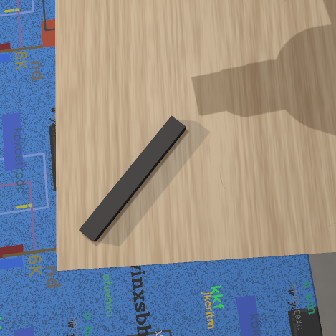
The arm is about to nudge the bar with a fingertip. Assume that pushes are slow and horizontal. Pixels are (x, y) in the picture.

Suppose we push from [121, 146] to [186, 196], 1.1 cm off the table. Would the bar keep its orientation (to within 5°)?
No
